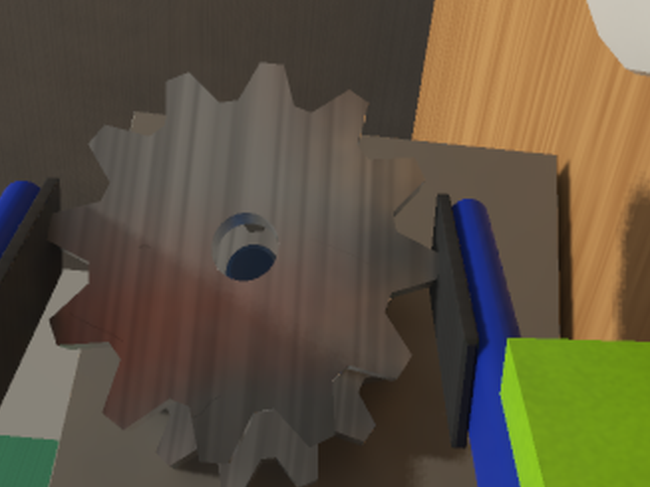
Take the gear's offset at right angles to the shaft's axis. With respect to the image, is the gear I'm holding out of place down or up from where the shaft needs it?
up

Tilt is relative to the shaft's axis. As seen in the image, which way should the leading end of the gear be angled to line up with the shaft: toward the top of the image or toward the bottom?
bottom

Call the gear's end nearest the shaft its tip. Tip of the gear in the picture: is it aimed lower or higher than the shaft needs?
higher

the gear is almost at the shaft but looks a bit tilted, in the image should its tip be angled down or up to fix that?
its tip should be angled down.
